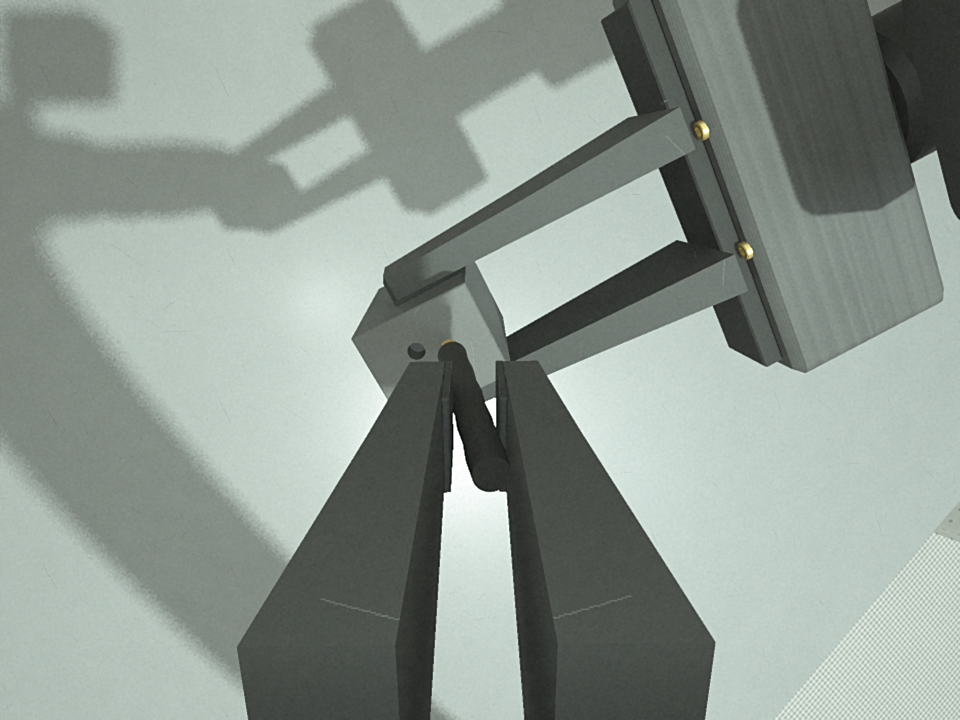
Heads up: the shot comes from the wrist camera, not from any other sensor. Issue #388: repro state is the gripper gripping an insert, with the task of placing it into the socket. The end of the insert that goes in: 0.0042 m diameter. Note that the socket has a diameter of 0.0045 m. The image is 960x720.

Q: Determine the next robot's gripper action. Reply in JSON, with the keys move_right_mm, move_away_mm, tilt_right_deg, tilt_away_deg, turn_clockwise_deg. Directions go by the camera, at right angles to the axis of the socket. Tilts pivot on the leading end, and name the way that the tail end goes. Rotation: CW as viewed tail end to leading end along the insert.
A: {"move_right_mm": -7.9, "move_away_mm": 3.1, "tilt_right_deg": -8, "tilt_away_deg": 1, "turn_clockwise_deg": 0}
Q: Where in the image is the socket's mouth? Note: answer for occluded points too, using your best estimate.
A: [416, 351]
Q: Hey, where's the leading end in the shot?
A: [449, 347]
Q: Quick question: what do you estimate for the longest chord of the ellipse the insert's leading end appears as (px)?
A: 17 px
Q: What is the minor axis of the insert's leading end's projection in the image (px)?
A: 16 px
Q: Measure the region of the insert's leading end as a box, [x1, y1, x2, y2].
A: [441, 339, 457, 355]
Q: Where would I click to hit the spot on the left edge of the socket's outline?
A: [407, 349]
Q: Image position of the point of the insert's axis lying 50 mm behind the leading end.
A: [480, 441]
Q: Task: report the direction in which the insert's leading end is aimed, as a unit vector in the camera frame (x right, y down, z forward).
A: [-0.15, -0.34, 0.93]
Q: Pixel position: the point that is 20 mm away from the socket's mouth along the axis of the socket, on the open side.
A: [409, 381]
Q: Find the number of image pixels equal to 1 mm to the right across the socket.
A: 4.0
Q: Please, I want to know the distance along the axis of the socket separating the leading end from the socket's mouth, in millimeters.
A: 1.5 mm
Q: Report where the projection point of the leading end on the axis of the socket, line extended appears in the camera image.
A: [415, 353]
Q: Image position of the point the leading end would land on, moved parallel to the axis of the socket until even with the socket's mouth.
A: [449, 345]
